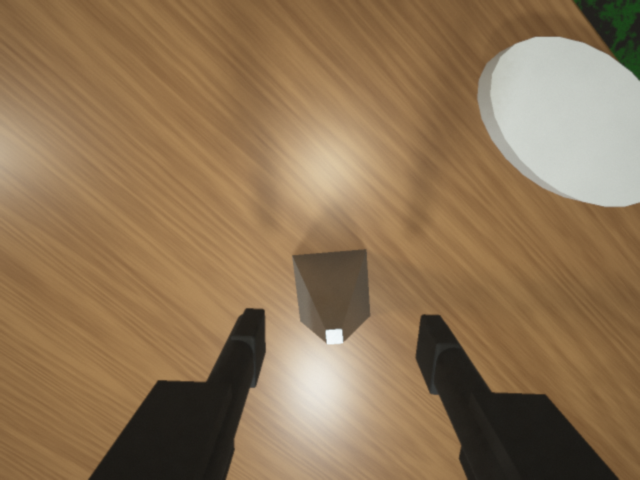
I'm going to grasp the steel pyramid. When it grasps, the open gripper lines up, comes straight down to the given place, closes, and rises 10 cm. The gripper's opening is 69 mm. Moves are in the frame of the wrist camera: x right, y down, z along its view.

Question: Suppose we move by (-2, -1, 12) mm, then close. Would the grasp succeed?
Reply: Yes.

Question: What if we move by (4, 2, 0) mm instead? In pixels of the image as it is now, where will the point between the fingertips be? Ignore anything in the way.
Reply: (349, 338)

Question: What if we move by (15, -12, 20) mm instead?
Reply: (367, 300)
